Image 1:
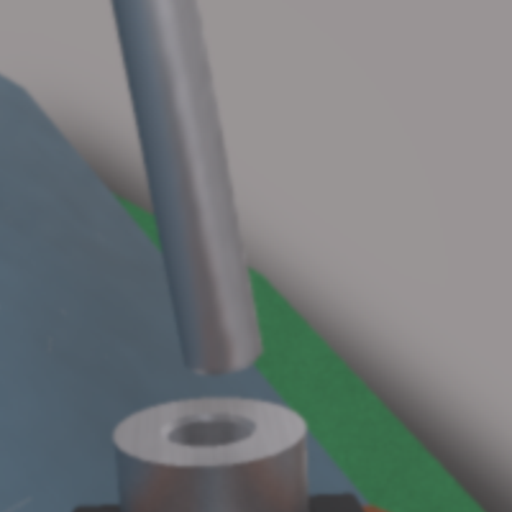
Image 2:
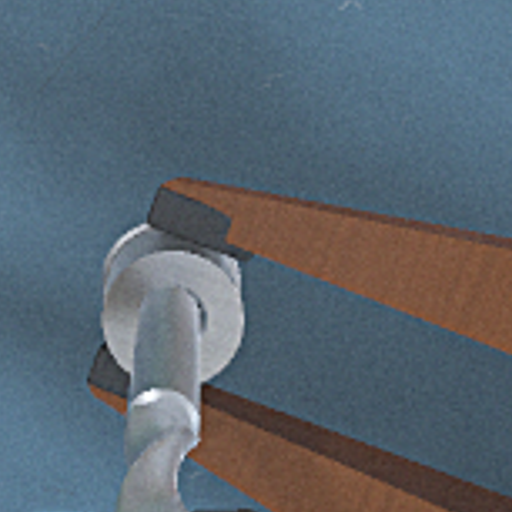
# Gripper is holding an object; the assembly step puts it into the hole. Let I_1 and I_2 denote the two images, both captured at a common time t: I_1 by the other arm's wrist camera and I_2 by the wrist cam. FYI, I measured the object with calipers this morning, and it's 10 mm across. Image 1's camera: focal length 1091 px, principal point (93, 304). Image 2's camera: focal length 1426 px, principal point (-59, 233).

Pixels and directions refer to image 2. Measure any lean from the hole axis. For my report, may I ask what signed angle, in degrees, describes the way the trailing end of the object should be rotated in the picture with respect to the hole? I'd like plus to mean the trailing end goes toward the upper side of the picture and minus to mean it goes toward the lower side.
+7°
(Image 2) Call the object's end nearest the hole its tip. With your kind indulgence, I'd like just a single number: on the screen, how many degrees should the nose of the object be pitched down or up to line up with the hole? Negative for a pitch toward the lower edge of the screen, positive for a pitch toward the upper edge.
-7°
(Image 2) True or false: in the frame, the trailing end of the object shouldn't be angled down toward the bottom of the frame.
True
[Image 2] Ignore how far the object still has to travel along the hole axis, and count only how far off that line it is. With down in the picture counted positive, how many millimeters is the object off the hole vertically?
-3.0 mm
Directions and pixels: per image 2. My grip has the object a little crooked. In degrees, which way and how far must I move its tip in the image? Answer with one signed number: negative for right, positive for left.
2°
